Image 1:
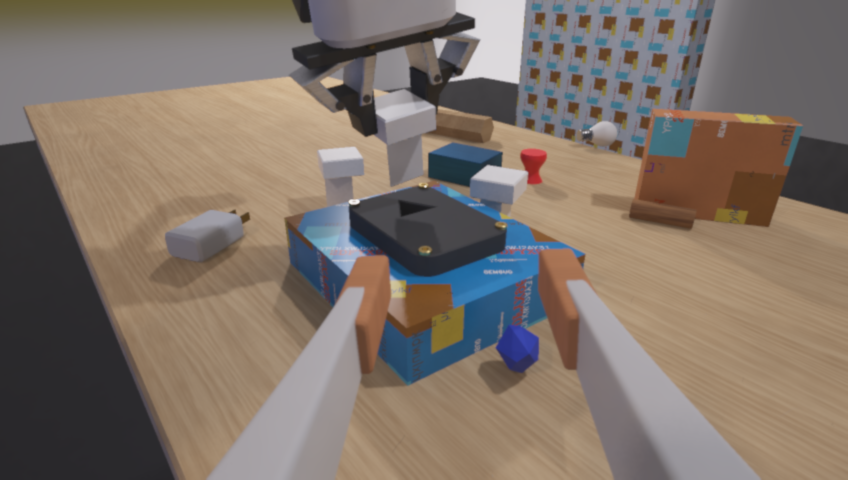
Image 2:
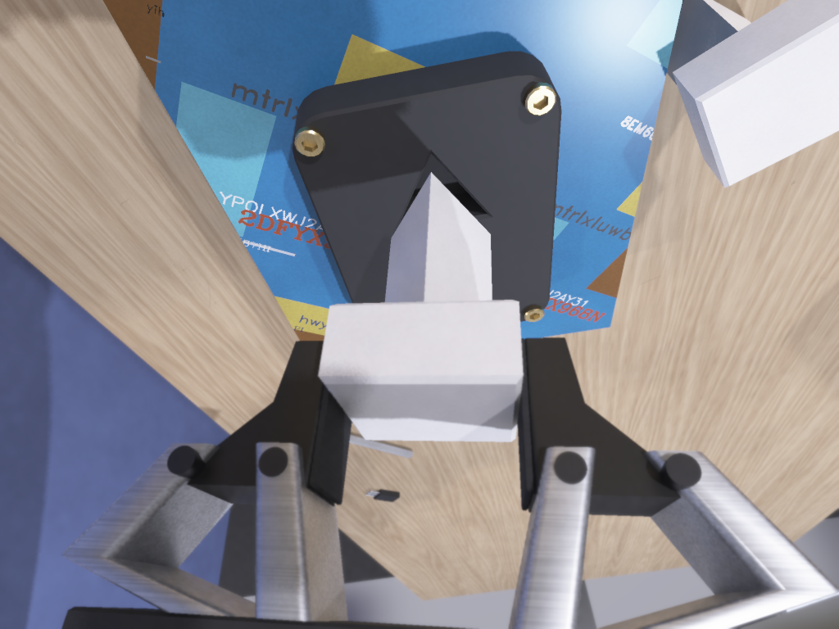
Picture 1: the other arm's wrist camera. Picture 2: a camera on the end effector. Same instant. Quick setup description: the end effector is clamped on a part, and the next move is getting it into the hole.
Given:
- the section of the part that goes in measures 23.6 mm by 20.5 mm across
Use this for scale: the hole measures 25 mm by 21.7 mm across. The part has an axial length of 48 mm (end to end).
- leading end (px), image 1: (401, 177)
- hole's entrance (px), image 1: (411, 207)
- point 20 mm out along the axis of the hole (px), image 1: (411, 176)
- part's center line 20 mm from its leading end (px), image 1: (399, 148)
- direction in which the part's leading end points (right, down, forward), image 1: [0.04, 0.79, 0.62]
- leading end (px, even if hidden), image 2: (437, 213)
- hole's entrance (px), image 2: (439, 202)
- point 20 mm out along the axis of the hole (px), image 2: (447, 255)
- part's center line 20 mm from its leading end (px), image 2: (434, 287)
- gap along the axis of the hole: 16.7 mm
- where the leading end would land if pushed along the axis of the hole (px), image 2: (431, 170)
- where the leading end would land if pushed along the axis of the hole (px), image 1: (401, 202)
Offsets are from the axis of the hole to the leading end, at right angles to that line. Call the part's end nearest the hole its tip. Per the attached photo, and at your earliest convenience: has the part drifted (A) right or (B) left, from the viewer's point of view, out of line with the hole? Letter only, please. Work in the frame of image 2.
B
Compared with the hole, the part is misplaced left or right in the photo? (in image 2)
Left
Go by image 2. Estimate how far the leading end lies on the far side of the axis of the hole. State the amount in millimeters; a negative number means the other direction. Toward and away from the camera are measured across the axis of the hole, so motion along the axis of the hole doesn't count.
-10.3
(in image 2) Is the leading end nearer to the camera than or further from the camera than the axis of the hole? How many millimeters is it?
nearer, 10.3 mm
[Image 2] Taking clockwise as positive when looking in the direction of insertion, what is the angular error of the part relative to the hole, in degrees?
1.6°
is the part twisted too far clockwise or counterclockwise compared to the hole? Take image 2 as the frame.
clockwise
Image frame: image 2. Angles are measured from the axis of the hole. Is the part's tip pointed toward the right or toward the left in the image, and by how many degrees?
Toward the right, 8.4°
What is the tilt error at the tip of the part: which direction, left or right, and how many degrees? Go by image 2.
Right, 8.4°
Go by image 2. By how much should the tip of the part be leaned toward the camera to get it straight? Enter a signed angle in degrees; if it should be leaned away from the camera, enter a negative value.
-8.0°
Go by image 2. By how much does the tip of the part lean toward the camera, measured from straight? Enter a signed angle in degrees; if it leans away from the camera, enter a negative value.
8.0°
